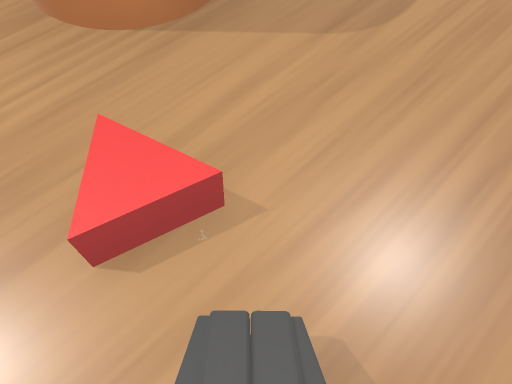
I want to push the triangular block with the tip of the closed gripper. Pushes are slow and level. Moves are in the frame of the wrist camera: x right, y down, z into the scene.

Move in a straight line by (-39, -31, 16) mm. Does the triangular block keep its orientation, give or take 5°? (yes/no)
no

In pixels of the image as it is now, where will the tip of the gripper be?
(83, 192)
